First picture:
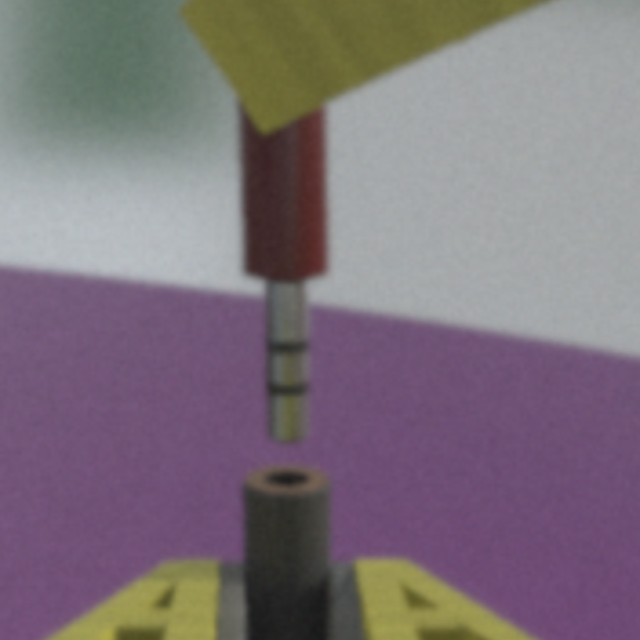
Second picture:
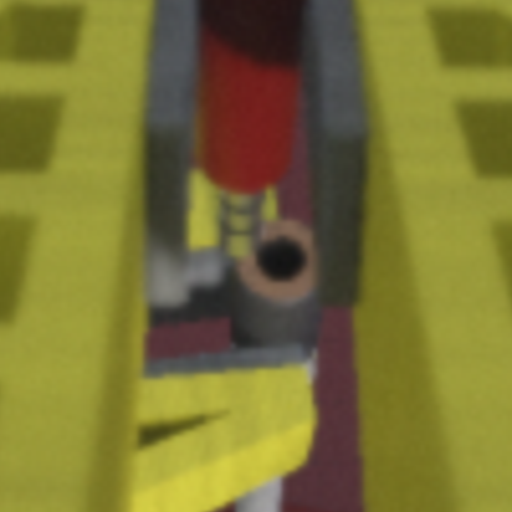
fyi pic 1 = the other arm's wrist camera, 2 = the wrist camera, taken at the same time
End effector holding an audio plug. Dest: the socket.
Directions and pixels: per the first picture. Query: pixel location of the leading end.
[288, 439]
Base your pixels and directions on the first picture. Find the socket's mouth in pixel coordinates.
[286, 479]
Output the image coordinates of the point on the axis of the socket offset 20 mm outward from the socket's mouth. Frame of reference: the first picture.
[283, 248]
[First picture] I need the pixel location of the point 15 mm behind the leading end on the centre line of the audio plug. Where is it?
[285, 260]
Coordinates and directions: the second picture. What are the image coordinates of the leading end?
[239, 239]
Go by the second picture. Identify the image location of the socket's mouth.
[281, 259]
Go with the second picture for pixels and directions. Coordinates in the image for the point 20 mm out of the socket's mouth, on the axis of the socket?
[292, 135]
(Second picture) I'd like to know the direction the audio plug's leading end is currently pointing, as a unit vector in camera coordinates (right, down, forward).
[0.08, 0.55, 0.83]
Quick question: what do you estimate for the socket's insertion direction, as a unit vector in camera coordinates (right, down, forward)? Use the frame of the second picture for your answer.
[0.09, 0.55, 0.83]
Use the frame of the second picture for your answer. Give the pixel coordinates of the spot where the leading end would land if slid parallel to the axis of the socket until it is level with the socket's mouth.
[238, 266]
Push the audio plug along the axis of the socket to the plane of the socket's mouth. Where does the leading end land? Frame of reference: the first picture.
[288, 493]
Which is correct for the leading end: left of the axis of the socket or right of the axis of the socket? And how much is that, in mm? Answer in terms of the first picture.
0.2 mm right
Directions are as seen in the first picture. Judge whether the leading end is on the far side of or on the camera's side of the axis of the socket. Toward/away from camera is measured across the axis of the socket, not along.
camera's side
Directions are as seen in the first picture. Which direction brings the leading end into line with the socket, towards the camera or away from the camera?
away
